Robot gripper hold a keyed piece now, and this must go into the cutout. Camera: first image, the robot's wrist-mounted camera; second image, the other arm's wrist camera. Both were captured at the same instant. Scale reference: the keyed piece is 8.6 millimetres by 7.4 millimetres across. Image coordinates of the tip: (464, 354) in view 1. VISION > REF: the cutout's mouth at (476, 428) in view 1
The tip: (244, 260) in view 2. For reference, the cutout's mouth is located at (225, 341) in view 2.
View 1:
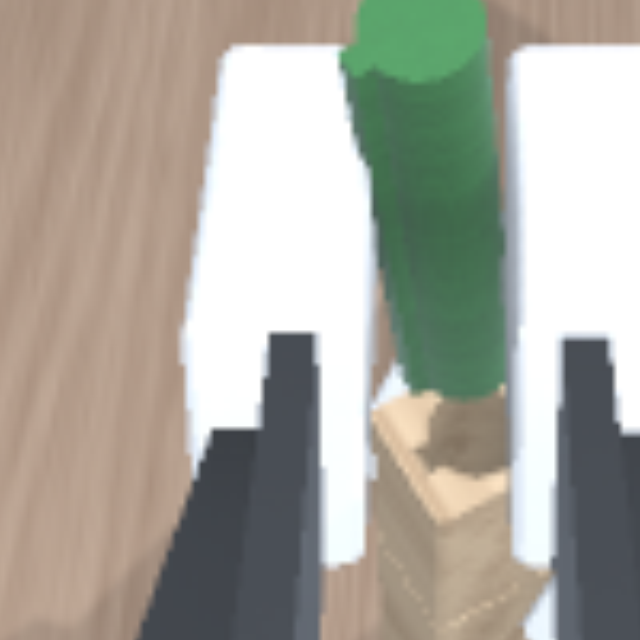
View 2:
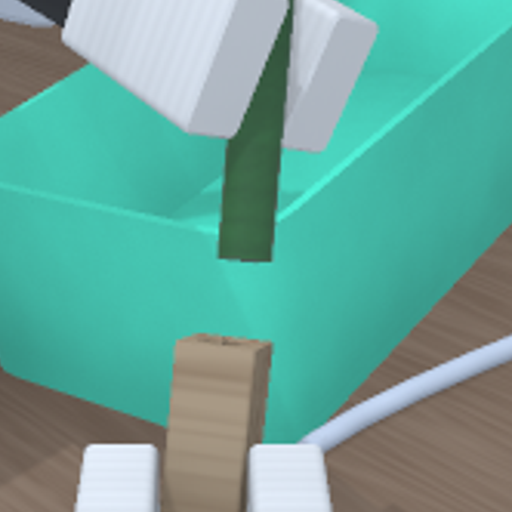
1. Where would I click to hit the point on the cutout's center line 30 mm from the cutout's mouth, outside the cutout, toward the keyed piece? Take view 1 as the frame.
(483, 239)
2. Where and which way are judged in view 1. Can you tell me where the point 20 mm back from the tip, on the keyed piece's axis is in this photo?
(449, 241)
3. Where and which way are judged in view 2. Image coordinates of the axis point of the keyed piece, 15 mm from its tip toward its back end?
(254, 144)
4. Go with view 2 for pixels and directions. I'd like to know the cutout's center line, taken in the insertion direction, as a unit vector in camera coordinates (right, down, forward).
[-0.09, 0.97, 0.22]
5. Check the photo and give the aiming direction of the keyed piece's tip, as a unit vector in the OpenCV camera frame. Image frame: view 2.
[-0.08, 0.99, 0.12]
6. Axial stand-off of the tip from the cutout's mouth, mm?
11.0 mm
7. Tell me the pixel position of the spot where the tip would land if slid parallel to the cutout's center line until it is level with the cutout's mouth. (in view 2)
(236, 342)
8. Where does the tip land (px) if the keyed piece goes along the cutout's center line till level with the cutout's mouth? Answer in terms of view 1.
(462, 418)
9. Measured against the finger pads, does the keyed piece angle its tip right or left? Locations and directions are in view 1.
Right
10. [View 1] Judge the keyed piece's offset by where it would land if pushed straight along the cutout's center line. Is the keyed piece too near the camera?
No
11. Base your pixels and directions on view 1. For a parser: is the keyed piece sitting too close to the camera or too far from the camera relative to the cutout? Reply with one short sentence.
It is too far from the camera.
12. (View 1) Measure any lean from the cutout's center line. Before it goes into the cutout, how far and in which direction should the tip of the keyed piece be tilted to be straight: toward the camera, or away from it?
5° toward the camera
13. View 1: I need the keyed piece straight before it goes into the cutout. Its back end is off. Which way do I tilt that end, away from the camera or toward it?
Away from the camera.
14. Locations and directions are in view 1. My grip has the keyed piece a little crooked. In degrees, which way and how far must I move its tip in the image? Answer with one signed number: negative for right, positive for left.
3°
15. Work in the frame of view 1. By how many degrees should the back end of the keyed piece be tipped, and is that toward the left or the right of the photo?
3°, toward the right.
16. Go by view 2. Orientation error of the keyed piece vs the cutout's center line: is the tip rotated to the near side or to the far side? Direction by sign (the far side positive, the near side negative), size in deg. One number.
-6
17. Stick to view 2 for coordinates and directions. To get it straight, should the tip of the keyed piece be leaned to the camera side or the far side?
Lean it 6° to the far side.
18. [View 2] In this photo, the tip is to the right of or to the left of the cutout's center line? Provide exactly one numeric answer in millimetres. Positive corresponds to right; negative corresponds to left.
1.4
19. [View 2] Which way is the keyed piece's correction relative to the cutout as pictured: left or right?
Left
